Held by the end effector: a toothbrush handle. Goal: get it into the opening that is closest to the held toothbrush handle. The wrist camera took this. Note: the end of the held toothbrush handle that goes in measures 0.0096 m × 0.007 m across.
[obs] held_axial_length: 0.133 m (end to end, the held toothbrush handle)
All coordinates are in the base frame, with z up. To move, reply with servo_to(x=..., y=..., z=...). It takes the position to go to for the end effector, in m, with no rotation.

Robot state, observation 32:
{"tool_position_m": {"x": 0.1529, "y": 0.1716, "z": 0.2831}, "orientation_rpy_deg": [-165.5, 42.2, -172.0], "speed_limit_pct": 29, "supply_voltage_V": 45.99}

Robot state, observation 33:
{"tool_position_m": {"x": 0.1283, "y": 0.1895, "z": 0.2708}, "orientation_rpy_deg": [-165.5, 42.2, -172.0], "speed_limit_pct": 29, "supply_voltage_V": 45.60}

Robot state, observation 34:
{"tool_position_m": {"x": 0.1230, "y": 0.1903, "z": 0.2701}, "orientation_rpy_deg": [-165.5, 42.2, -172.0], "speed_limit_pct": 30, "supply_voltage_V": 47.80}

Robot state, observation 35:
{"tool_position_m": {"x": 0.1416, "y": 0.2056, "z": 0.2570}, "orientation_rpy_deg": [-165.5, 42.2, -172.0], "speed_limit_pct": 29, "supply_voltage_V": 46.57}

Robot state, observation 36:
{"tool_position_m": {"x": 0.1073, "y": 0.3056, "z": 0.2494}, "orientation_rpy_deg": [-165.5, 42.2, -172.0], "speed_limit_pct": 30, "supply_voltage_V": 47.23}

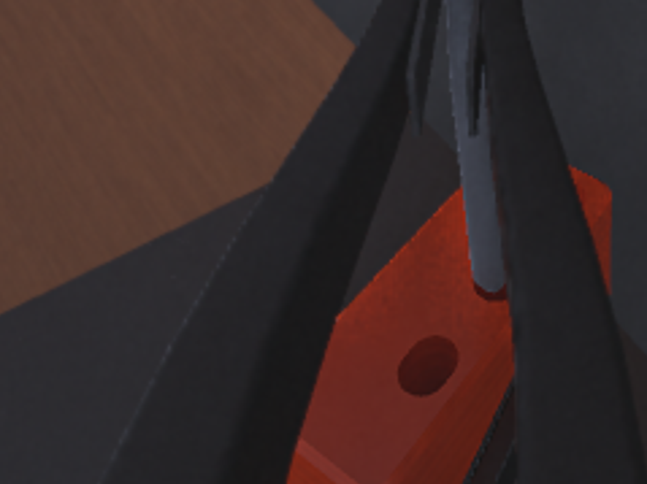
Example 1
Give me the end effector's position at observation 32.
{"x": 0.1529, "y": 0.1716, "z": 0.2831}
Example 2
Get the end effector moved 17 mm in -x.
servo_to(x=0.0903, y=0.3056, z=0.2494)
